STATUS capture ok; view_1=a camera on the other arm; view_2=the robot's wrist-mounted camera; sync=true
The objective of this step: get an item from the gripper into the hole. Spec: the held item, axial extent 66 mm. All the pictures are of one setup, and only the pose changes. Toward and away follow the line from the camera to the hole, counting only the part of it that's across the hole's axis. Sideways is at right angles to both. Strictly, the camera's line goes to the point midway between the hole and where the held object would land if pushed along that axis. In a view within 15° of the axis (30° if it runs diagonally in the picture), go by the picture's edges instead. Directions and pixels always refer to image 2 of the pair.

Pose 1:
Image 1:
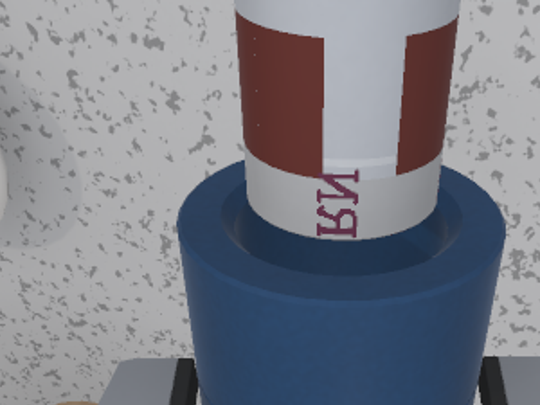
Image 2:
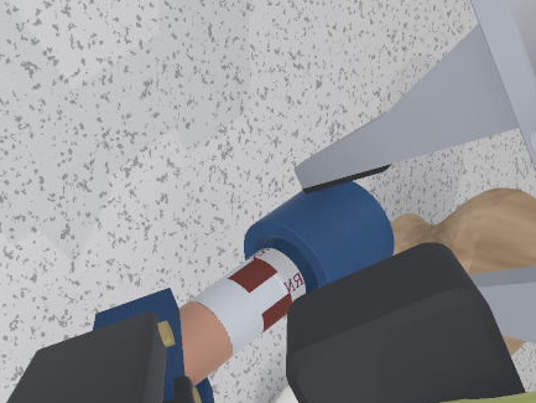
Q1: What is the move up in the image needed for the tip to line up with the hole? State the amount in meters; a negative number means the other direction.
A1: 0.0000
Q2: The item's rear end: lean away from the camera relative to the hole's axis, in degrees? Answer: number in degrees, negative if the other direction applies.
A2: 0
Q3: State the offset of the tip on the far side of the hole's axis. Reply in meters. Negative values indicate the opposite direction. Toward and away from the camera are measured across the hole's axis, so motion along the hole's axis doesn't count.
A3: 0.0000
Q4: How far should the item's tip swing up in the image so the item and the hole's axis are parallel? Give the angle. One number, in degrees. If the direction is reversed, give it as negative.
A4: 0

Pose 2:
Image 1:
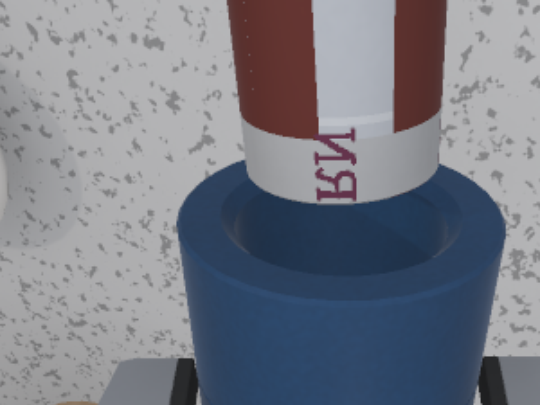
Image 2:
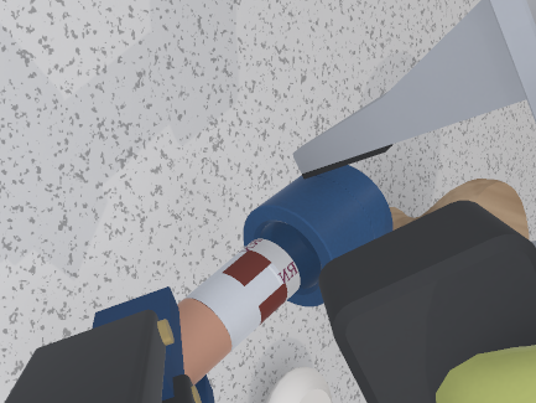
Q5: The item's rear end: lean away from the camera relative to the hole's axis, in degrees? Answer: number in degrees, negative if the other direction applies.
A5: 3
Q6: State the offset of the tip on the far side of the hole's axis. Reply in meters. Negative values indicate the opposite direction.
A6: 0.0011
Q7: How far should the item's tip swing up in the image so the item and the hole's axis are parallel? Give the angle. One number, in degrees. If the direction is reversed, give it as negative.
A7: -2

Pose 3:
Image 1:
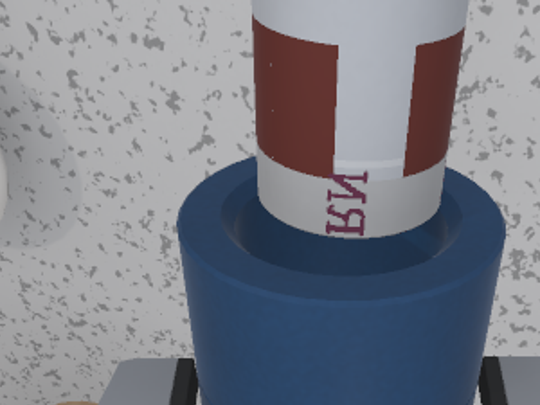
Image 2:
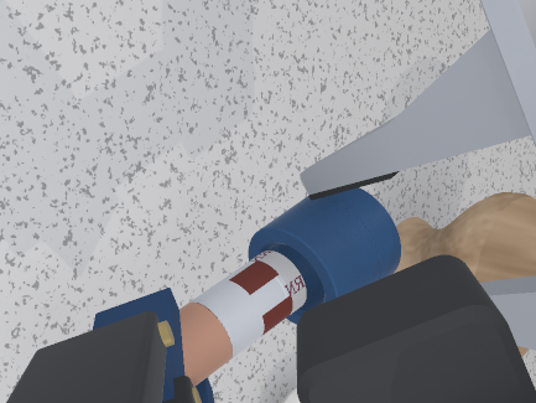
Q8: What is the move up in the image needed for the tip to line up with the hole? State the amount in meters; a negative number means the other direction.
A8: -0.0017
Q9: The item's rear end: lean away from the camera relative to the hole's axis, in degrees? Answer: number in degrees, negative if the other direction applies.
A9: -1
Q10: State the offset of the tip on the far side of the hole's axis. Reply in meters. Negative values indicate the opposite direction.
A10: 0.0024
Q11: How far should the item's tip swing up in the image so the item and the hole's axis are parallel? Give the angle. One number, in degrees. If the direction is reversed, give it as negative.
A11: 1

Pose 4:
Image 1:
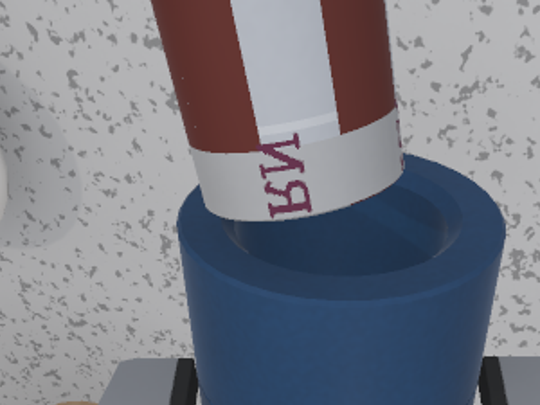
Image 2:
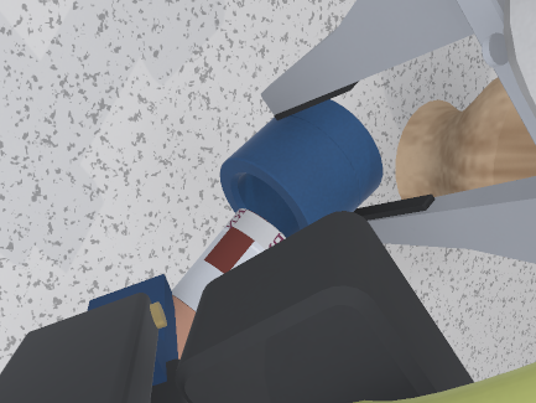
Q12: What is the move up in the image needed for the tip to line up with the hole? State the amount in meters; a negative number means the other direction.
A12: 0.0045
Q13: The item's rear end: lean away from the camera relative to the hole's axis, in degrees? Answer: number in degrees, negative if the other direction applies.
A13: 11
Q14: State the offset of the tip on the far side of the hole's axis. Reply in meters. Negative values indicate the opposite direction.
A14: -0.0024
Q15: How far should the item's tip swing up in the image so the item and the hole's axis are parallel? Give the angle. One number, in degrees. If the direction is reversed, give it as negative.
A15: -7
